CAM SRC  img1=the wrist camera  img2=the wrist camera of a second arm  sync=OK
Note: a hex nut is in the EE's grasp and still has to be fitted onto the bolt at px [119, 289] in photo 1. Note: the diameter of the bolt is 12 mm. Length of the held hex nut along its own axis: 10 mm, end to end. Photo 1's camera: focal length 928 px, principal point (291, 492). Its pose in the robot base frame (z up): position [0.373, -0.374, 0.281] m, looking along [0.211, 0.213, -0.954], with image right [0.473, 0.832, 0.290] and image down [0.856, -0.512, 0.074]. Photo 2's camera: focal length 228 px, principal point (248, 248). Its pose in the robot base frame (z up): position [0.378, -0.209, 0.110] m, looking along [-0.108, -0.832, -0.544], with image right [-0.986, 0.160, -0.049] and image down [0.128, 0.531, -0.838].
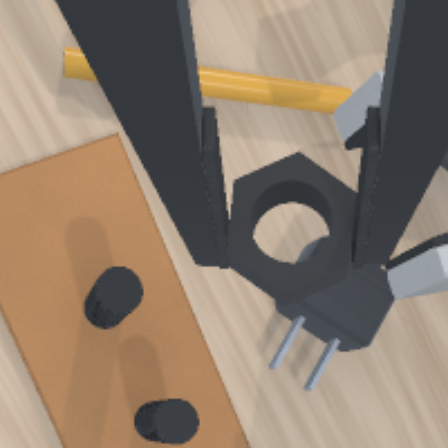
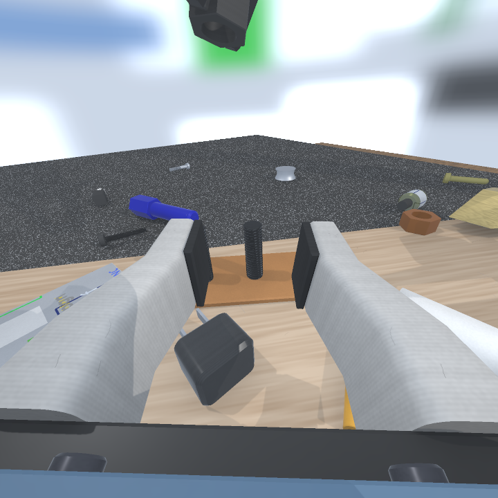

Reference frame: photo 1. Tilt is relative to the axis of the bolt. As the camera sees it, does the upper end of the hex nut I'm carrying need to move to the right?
Yes

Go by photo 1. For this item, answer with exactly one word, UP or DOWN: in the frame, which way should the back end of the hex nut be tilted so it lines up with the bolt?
DOWN

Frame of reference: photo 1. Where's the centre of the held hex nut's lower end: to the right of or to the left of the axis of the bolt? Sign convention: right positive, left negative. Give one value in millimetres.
18.5

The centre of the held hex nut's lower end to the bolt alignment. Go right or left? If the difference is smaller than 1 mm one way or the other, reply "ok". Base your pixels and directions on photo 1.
left

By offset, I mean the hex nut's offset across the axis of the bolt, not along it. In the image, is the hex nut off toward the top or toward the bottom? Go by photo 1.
Bottom

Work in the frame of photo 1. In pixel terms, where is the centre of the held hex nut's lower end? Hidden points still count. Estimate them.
(291, 241)

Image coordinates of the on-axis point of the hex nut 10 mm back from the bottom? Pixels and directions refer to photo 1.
(291, 222)

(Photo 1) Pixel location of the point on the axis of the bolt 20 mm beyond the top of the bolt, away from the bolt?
(129, 278)

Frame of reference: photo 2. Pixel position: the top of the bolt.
(252, 224)

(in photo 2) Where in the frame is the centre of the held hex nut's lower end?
(218, 33)

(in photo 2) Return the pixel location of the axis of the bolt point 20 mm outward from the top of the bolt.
(251, 193)

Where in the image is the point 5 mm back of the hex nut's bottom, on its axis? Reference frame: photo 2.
(220, 15)

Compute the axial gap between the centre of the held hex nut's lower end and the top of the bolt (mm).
85.4

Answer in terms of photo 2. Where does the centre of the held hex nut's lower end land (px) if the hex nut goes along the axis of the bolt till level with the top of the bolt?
(237, 238)

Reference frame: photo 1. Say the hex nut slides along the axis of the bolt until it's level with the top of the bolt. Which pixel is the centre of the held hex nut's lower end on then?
(193, 303)

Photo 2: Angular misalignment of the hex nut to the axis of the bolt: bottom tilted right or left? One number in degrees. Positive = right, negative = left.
-12.2
